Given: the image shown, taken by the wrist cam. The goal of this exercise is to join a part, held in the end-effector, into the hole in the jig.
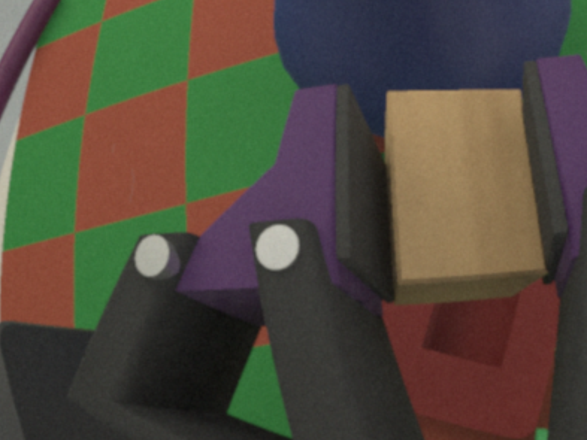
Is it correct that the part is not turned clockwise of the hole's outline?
Yes

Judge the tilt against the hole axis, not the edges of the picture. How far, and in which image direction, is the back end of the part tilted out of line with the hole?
13° to the right

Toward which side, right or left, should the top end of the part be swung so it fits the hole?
left

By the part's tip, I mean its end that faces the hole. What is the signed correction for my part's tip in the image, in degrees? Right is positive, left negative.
13°

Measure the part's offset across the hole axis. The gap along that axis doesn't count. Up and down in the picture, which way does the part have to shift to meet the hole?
Down

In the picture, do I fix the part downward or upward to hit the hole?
Fix it downward in the picture.

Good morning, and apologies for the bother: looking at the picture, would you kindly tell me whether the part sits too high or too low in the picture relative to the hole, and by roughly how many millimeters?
Too high, by 4 mm

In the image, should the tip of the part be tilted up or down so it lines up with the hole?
down

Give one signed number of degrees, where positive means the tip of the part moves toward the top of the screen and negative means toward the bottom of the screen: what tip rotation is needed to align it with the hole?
-3

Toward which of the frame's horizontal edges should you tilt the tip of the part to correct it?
Toward the bottom edge

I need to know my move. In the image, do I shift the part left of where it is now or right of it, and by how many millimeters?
Right of it, 2 mm

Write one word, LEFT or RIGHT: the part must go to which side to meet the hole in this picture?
RIGHT
